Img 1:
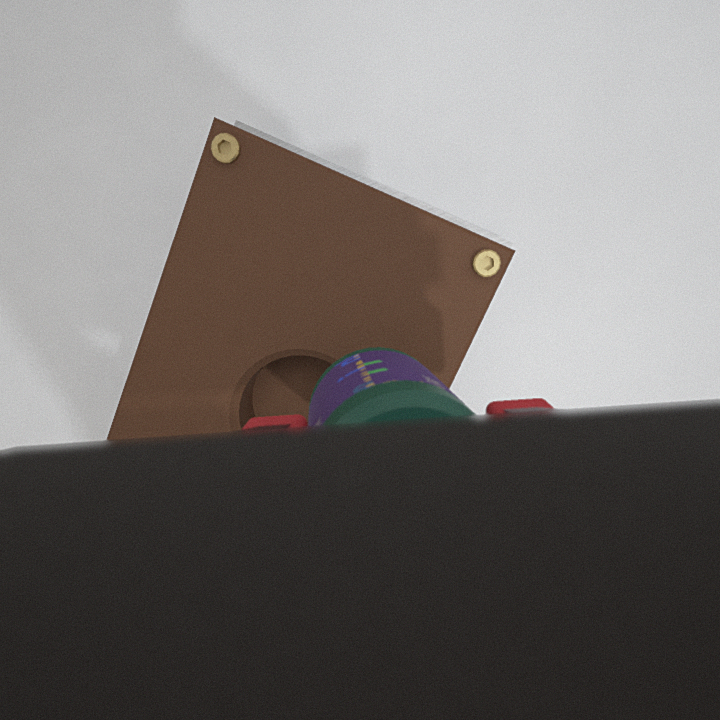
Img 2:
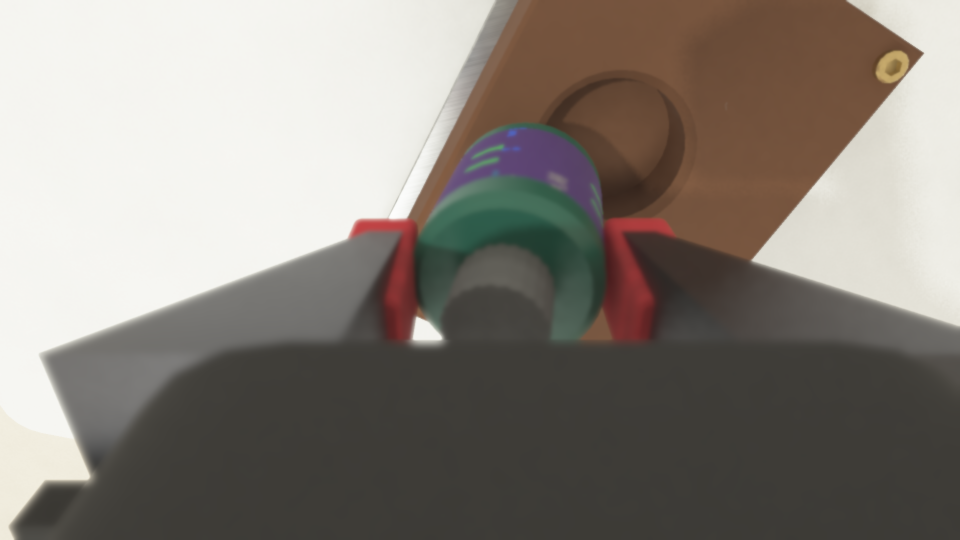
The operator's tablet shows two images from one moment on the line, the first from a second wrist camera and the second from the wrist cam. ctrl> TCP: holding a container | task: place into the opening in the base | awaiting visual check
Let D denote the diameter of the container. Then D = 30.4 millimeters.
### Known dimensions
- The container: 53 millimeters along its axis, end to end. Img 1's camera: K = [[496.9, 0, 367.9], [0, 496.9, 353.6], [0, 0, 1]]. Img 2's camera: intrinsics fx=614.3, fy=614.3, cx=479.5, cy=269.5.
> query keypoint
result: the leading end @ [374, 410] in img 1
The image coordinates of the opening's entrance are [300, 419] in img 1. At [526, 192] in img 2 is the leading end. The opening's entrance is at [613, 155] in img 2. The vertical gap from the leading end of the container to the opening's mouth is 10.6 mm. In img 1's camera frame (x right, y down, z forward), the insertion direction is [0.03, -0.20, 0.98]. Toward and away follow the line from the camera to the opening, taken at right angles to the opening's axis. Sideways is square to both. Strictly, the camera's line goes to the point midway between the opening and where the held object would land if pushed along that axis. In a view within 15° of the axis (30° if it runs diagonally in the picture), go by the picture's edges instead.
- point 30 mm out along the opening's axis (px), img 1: [275, 469]
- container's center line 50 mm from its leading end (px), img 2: [496, 322]
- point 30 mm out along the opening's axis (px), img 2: [645, 208]
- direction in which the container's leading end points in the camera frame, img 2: [0.15, -0.47, 0.87]
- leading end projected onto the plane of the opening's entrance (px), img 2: [523, 174]
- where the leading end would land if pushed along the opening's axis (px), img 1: [375, 397]
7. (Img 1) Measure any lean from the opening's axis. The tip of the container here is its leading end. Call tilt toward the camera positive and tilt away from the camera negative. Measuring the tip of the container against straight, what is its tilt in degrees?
-3°
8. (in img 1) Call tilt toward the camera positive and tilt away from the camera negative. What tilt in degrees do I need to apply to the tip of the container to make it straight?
+3°
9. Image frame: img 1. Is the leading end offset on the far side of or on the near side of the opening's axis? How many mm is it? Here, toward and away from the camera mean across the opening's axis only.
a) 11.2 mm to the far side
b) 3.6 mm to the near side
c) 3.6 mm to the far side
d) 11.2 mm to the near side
d
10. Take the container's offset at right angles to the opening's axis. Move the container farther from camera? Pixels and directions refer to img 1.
Yes
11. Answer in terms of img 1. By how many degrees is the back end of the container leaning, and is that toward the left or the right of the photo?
8°, toward the right.
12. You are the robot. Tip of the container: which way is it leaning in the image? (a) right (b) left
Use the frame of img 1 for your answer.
b
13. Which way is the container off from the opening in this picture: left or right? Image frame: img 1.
right
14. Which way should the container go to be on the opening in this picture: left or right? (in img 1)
left
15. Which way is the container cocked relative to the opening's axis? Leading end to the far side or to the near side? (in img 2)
far side
